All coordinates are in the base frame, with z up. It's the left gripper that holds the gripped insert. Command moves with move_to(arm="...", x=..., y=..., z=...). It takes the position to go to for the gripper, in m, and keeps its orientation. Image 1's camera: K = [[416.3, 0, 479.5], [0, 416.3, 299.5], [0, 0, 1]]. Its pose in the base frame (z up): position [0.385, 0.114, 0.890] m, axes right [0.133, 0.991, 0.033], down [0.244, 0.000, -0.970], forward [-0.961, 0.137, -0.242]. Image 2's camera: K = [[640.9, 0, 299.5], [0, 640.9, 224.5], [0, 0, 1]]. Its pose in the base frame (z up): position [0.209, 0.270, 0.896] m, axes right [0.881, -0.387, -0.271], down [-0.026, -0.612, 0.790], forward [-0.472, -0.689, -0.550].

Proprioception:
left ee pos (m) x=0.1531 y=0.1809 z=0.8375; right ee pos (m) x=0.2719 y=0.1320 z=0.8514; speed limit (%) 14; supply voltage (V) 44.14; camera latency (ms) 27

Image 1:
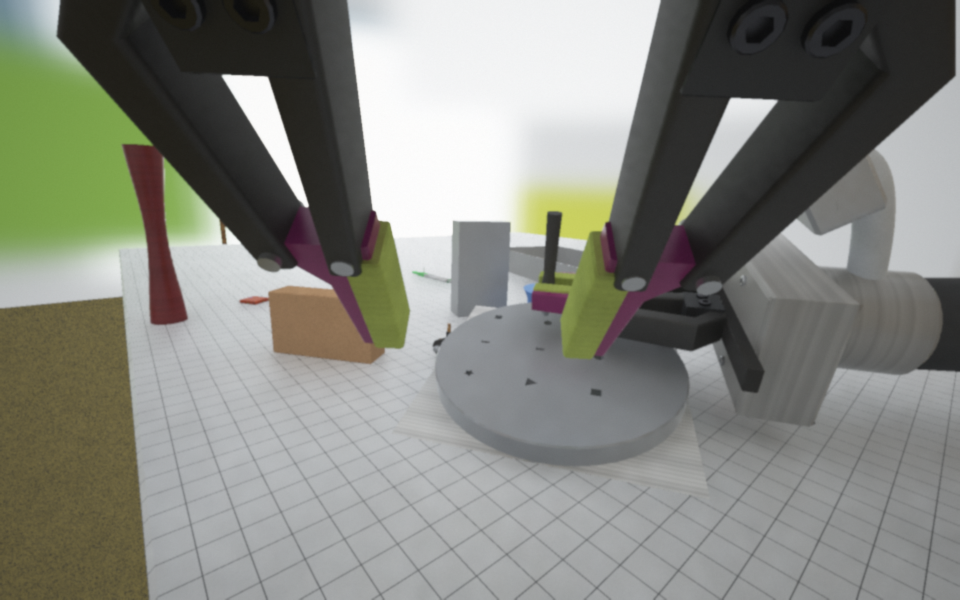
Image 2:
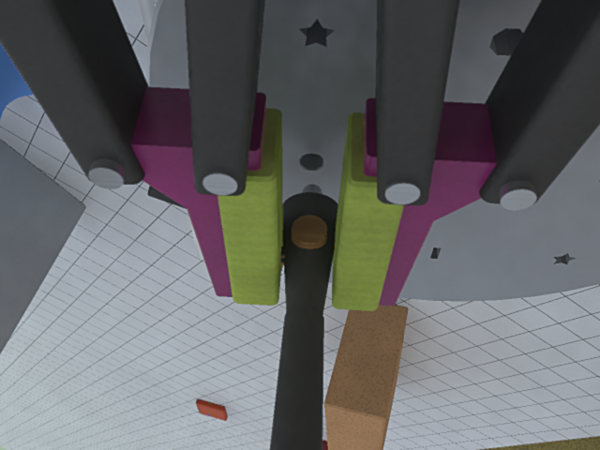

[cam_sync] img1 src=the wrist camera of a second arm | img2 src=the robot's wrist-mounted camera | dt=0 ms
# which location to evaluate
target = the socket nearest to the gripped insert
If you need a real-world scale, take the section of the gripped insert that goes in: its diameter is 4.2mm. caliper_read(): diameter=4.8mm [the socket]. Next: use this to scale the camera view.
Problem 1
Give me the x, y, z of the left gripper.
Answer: x=0.1531 y=0.1809 z=0.8375
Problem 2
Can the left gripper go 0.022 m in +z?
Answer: move_to(arm="left", x=0.1531, y=0.1809, z=0.8595)
